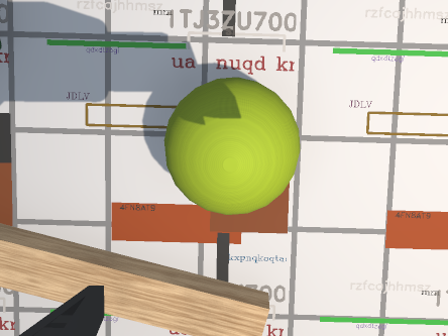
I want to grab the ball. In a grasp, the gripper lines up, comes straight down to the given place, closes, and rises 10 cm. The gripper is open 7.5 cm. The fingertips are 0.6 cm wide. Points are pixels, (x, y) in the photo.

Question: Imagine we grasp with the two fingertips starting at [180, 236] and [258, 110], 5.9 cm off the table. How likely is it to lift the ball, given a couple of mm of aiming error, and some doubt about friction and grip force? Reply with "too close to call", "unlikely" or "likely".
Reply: unlikely
